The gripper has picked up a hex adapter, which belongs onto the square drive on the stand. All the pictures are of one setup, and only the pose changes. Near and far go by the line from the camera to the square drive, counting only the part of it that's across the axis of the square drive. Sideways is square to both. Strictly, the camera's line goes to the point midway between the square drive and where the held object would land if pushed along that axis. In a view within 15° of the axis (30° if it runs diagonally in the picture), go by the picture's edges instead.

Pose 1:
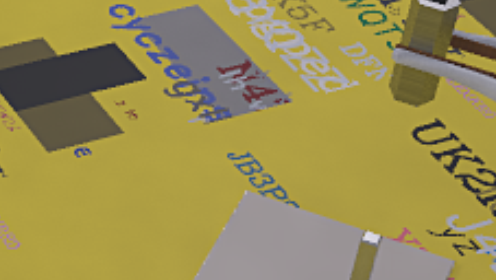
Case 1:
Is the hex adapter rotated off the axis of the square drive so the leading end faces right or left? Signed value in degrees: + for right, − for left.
0
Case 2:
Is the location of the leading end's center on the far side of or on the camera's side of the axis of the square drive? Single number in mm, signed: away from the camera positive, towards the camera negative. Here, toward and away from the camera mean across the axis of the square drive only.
0.0
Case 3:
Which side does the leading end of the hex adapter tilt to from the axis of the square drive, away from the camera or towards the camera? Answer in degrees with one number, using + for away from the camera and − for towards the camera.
0
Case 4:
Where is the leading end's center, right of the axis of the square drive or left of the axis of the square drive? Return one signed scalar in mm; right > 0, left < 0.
0.0
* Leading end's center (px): x=411, y=93
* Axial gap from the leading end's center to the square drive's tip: 62.7 mm

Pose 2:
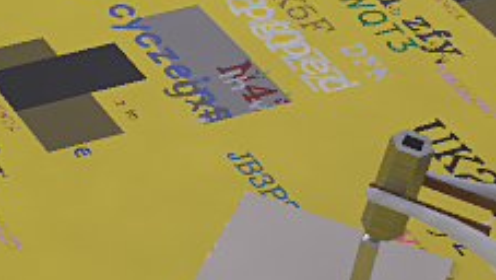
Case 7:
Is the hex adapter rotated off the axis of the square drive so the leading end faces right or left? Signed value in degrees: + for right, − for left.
-4
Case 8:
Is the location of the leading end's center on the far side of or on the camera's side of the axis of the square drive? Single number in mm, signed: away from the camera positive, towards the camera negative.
-0.3
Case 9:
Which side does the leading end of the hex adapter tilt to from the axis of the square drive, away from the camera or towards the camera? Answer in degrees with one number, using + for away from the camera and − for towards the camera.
-2
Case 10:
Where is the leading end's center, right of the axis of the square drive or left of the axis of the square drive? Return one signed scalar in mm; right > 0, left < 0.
2.3
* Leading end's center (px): x=381, y=228
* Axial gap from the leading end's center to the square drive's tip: 5.1 mm

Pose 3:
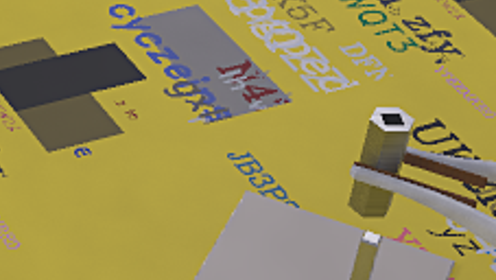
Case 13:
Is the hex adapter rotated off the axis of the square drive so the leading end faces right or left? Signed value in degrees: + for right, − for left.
0
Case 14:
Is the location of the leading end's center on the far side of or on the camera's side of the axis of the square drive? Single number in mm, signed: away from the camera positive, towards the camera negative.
2.6
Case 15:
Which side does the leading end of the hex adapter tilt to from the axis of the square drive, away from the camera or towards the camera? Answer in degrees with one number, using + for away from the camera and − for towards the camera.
0
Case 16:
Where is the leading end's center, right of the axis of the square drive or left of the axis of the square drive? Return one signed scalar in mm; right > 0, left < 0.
-3.6
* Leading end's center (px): x=369, y=206
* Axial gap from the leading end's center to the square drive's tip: 11.1 mm

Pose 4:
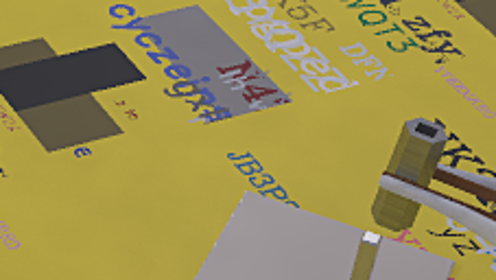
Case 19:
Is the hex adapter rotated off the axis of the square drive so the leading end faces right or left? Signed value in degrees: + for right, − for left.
-5
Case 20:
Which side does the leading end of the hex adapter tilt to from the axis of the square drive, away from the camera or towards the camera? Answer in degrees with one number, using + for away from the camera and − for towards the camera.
-5
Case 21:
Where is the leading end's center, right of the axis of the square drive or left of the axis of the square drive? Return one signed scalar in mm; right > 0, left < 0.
4.6
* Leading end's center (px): x=390, y=219
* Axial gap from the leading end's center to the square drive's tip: 9.6 mm
